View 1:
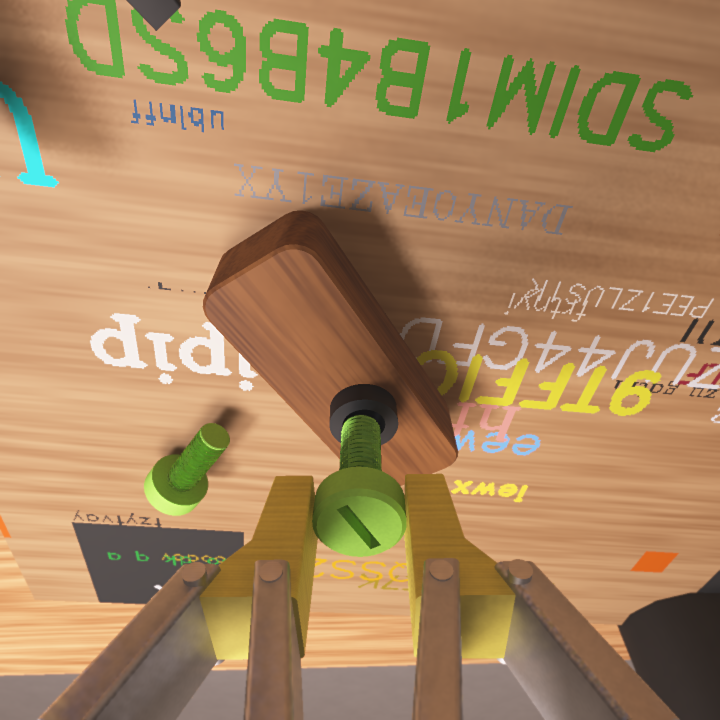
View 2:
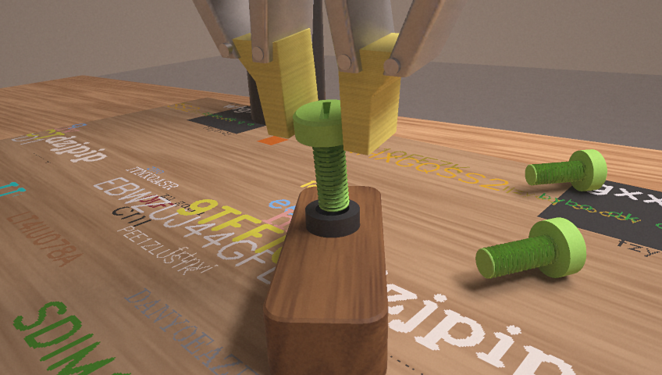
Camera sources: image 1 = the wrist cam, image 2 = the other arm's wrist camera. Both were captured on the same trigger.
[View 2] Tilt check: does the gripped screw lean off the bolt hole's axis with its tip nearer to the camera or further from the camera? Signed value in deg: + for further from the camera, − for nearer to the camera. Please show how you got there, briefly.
Tip at (334, 204)
30 mm back along its center line: (327, 132)
If it were straight, that would be at (331, 128)
The difference has a component of 3.1 px nearer to the camera
At about 0.77 px/mm, that's 3.1 / 0.77 = 4.0 mm
Its rear end leans asin(4.0 / 30) = 8° that way, so its tip points further from the camera
So: 8
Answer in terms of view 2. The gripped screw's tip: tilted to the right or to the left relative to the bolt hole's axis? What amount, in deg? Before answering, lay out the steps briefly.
Tip at (334, 204)
30 mm back along its center line: (327, 132)
If it were straight, that would be at (331, 128)
The difference has a component of 4.3 px to the left
At about 2.81 px/mm, that's 4.3 / 2.81 = 1.5 mm
Its rear end leans asin(1.5 / 30) = 3° that way, so its tip points to the right
So: Right, 3°
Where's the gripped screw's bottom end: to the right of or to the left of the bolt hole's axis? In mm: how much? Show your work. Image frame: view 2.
Tip at (334, 204), bolt hole at (332, 208)
Gap along the axis ≈ 2.0 mm
Pushed straight in, it lands at (334, 208)
Its miss has a component of 1.7 px to the right
Scale that way ≈ 2.6 px/mm
Offset = 1.7 / 2.6 = 0.7 mm
So: Right, 0.7 mm
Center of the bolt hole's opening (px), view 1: (363, 425)
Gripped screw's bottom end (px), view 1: (361, 429)
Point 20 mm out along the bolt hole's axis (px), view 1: (366, 476)
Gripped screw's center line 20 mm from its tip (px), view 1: (360, 475)
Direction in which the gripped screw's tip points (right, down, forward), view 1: [0.01, -0.49, 0.87]
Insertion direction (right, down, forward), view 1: [-0.02, -0.61, 0.79]
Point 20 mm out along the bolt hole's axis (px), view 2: (330, 159)
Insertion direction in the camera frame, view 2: [0.03, 0.92, 0.38]
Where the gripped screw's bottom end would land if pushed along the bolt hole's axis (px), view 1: (361, 425)
